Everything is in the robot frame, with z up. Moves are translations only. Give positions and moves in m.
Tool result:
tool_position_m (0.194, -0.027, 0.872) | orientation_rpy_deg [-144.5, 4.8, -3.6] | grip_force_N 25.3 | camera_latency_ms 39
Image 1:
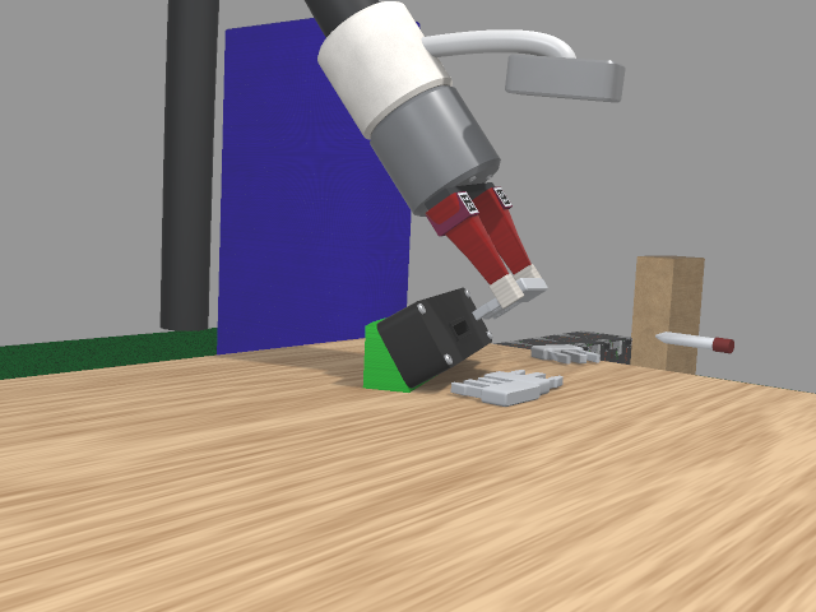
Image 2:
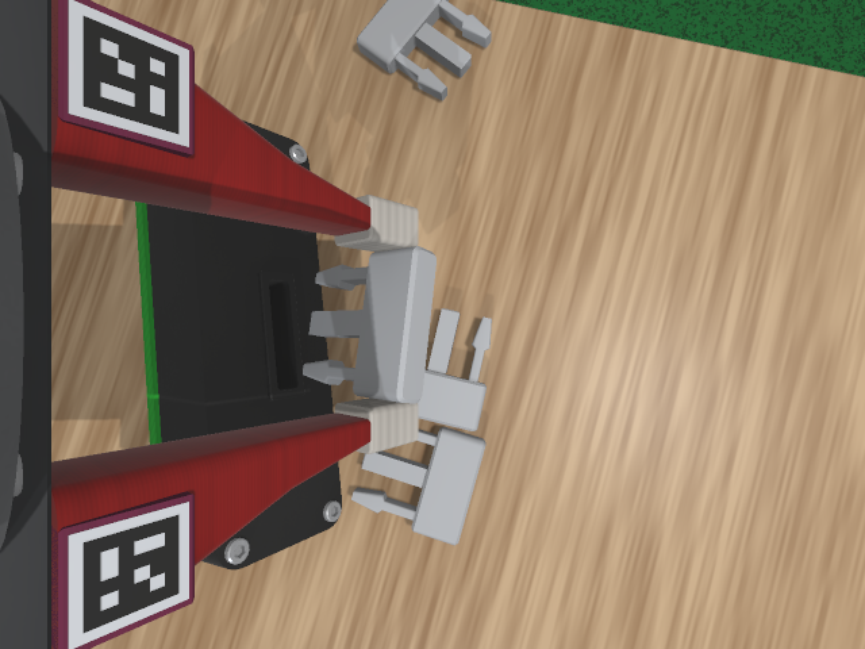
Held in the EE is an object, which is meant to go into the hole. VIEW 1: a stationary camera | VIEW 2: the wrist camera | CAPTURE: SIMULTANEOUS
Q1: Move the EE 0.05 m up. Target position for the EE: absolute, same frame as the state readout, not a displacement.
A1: (0.194, -0.027, 0.922)
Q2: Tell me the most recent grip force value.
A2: 25.3 N
